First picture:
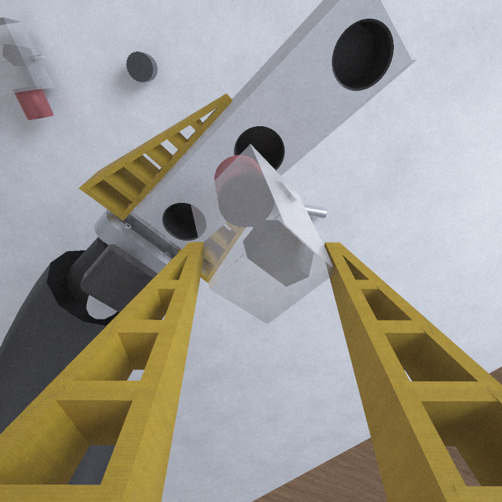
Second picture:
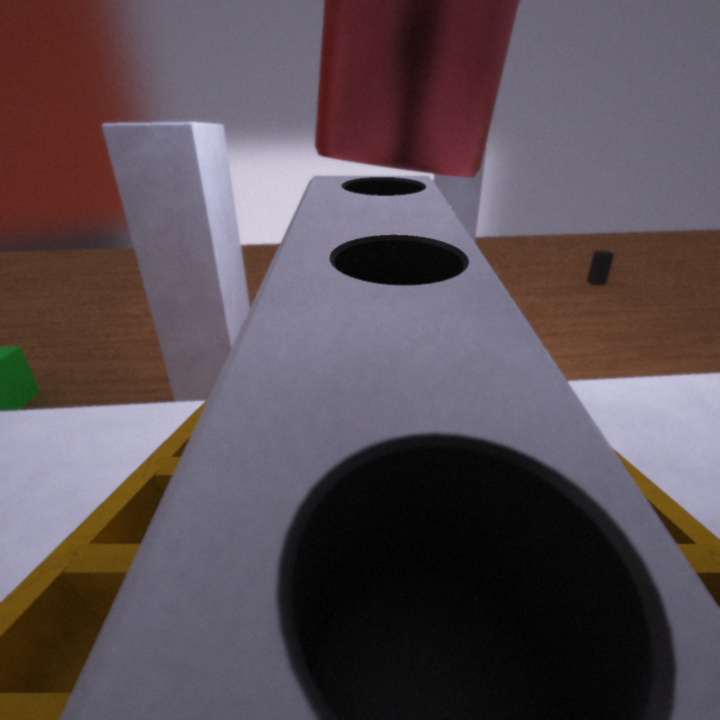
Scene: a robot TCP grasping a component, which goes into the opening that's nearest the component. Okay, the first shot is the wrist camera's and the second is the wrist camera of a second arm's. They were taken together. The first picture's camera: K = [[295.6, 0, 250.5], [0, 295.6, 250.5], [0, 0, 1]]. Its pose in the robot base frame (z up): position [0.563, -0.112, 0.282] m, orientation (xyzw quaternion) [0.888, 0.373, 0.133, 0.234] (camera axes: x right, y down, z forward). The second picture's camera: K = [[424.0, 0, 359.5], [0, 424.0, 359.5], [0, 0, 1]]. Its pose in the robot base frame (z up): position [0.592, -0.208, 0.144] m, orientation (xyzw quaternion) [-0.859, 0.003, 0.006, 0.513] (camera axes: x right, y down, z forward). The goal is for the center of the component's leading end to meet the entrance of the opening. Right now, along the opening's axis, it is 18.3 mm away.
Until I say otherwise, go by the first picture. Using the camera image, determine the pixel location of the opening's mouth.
(259, 152)

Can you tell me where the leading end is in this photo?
(238, 178)

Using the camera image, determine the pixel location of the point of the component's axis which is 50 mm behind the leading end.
(257, 232)

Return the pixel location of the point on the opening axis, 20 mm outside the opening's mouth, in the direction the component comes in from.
(260, 166)

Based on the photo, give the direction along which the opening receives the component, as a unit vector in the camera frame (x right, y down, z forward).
[0.00, -0.58, 0.81]

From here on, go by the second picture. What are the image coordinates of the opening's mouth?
(398, 256)

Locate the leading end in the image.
(395, 165)

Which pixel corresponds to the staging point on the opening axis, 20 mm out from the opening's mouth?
(404, 141)

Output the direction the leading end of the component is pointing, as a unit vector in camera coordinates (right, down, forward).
[-0.13, 0.88, 0.45]

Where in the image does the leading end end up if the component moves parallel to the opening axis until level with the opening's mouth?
(390, 282)

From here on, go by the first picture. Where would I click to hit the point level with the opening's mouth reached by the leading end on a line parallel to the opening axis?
(239, 165)

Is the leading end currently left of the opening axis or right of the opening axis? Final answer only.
left

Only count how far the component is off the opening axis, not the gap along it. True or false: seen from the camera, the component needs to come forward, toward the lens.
True

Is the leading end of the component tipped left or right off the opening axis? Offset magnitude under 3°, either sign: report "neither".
left

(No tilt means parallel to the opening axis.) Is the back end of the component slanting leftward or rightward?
It slants rightward.

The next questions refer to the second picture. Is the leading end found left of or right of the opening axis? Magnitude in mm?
left, 1.2 mm

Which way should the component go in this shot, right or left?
It should go right.
